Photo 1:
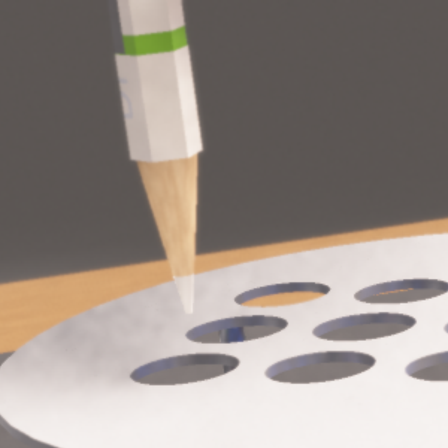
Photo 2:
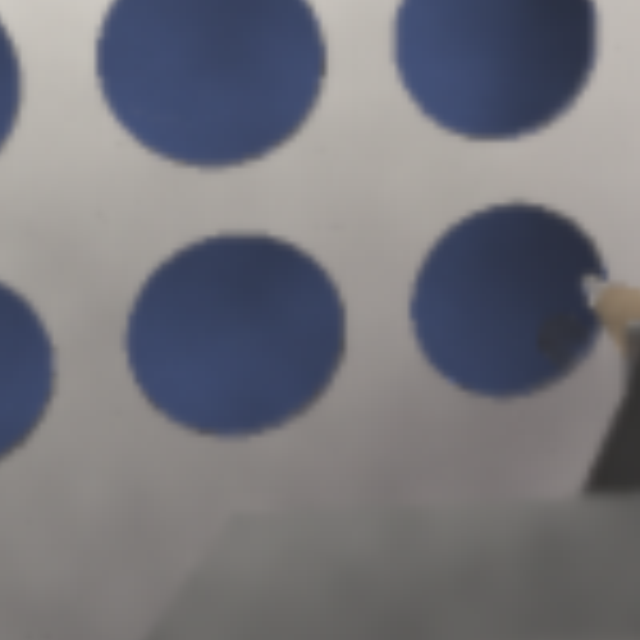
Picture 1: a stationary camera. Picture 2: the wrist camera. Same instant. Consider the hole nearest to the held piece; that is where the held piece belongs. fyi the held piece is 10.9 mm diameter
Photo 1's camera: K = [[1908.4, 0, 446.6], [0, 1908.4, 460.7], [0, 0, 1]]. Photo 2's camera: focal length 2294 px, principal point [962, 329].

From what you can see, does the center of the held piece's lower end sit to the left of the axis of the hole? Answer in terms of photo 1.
No
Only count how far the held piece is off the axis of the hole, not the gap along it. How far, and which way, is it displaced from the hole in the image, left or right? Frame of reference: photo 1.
1.9 mm right
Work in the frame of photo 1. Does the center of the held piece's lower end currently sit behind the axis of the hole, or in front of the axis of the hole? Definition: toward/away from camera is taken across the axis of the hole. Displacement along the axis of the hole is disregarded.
In front
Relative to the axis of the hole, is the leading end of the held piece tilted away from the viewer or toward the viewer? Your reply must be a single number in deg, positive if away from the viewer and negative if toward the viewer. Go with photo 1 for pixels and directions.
+1
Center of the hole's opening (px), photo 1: [185, 368]
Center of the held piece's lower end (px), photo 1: [189, 312]
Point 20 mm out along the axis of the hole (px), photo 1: [167, 247]
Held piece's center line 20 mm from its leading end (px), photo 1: [171, 187]
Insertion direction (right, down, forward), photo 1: [0.09, 0.94, 0.33]
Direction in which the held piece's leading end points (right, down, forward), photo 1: [0.09, 0.93, 0.35]
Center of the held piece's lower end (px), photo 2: [589, 284]
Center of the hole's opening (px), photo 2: [512, 302]
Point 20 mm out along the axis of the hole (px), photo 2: [582, 368]
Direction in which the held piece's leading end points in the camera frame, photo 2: [-0.47, -0.26, 0.85]
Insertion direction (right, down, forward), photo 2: [-0.45, -0.27, 0.85]
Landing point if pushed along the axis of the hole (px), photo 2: [553, 254]
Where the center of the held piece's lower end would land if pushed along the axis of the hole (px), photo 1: [198, 375]
